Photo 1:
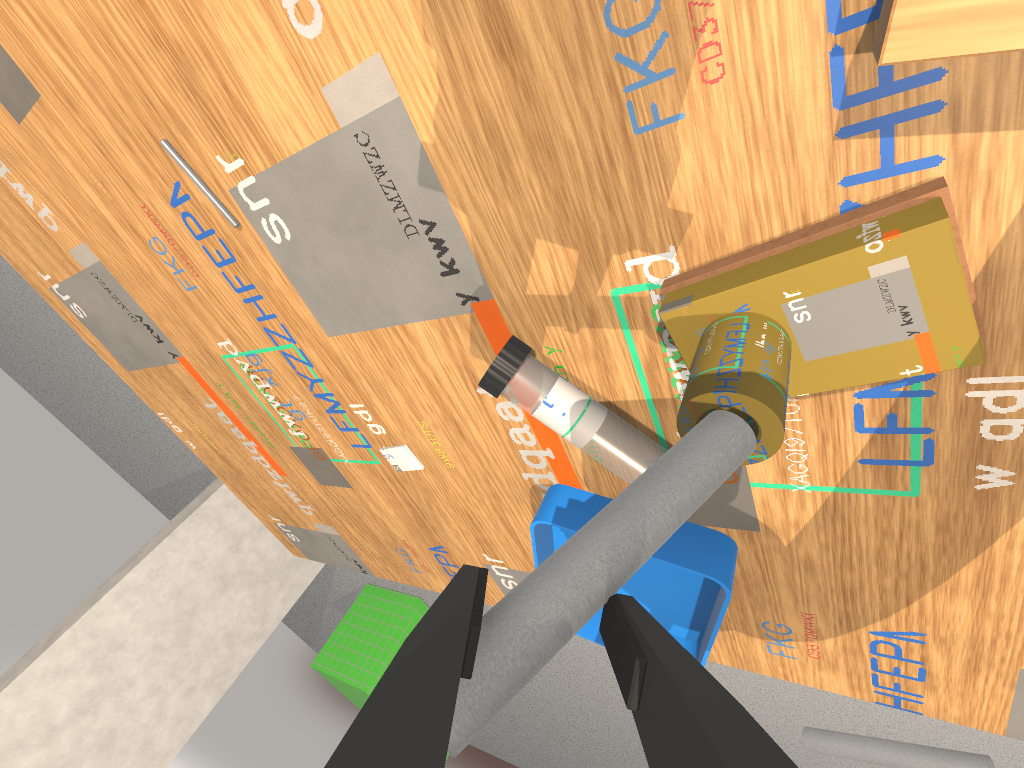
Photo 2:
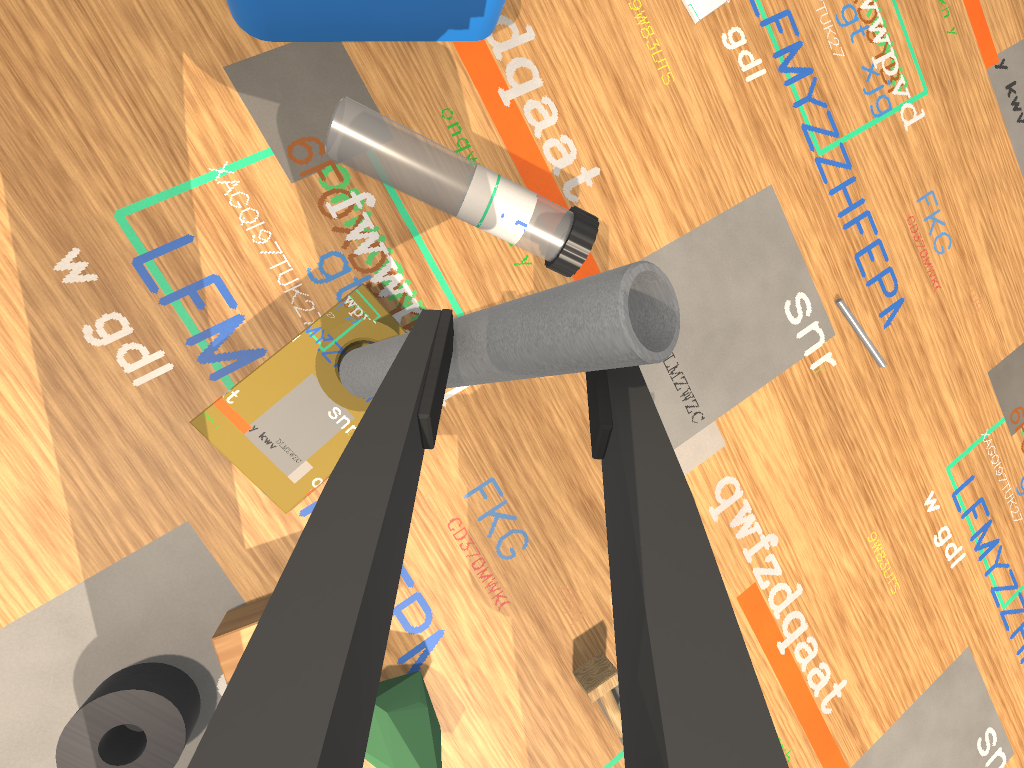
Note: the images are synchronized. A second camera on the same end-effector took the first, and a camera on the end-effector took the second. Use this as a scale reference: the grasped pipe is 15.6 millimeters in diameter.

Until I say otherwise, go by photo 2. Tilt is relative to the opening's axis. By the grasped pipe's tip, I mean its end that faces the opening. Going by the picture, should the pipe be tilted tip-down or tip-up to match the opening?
tip-up
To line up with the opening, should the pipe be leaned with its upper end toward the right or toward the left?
Its upper end should be leaned toward the left.
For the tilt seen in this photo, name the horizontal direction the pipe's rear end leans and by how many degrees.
Right, 23.5°
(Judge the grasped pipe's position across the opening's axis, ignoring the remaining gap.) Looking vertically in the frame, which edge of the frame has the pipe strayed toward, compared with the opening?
The bottom edge
